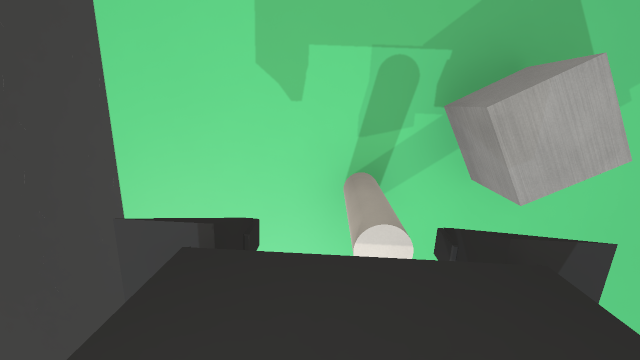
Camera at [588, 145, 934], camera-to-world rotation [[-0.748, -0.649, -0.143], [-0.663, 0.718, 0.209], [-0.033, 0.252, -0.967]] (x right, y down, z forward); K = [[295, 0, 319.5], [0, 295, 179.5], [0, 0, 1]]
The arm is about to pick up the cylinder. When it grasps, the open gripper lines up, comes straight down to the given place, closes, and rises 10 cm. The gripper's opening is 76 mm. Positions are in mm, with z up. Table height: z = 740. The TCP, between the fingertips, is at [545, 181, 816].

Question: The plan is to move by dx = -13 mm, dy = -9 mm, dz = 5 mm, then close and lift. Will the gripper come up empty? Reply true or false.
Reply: false
